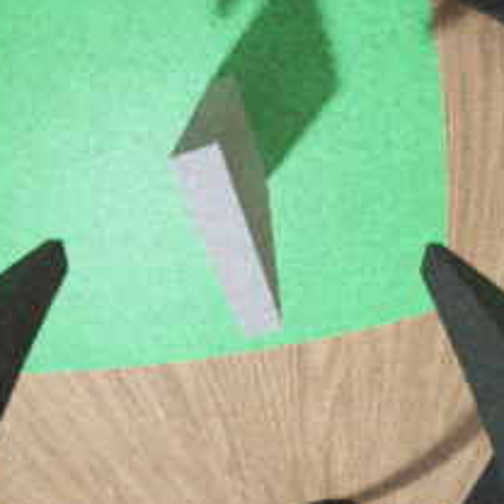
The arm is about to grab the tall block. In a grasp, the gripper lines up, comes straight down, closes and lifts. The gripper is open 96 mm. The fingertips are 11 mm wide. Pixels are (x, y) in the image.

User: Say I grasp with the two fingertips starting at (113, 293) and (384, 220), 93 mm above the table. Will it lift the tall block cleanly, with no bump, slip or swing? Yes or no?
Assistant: Yes
